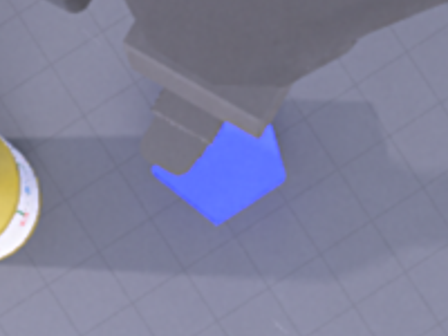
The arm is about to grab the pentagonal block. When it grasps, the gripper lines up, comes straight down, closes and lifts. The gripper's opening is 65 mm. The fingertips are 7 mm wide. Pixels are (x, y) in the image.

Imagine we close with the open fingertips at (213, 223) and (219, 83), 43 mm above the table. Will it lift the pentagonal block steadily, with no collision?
No
